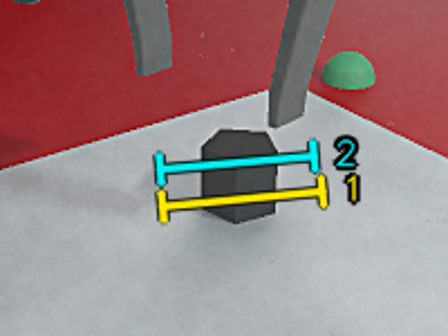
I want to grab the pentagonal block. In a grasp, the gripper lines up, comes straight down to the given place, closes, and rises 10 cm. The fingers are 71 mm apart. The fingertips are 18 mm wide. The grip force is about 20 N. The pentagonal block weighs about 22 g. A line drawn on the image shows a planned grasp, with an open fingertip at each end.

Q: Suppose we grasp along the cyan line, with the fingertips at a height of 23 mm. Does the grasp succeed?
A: Yes
